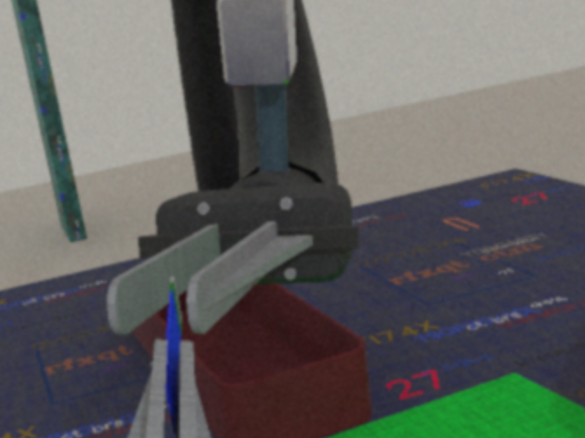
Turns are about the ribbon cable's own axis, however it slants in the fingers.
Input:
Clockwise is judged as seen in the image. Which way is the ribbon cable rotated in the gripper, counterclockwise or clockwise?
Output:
counterclockwise
